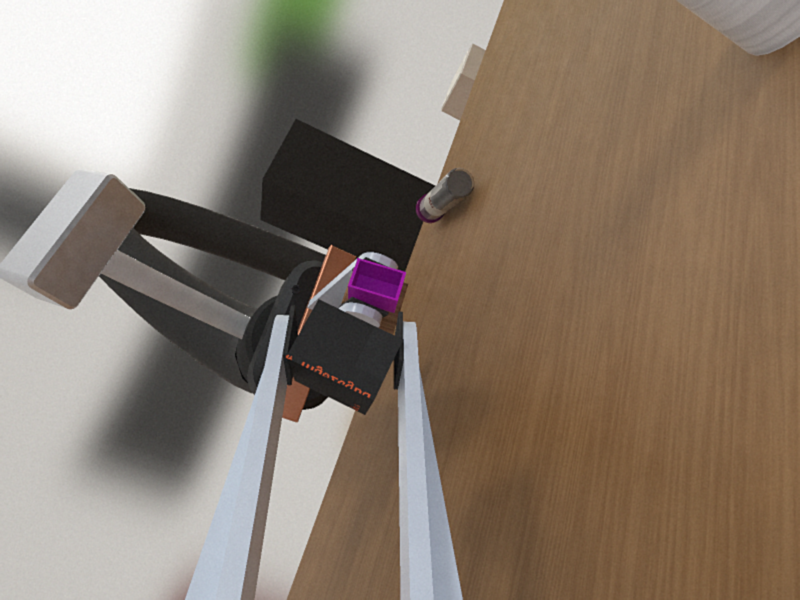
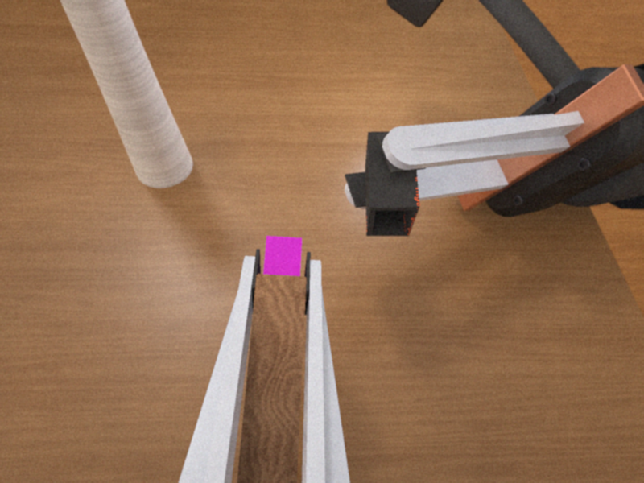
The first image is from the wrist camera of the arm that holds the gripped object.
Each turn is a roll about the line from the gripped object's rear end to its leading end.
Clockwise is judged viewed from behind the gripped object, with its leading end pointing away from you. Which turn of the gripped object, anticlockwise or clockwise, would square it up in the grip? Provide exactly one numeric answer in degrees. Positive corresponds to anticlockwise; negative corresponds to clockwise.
23
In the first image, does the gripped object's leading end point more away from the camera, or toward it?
Away
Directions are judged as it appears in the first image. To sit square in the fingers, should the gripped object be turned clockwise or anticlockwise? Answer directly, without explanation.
Anticlockwise
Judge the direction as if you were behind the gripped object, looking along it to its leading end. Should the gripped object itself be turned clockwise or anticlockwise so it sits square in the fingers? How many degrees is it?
Anticlockwise, 23°
